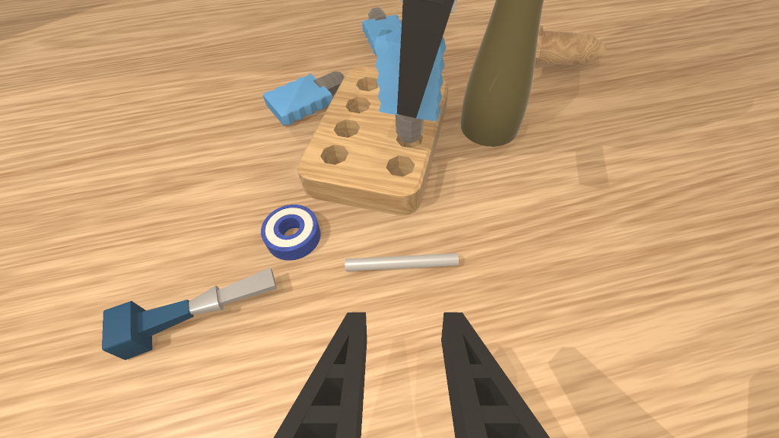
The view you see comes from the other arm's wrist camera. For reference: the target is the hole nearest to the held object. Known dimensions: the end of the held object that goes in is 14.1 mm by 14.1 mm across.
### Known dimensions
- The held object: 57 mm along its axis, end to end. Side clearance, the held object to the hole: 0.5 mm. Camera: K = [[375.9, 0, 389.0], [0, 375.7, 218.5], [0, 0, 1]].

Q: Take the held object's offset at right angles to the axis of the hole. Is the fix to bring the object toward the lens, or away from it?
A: Away from the lens, 8 mm.
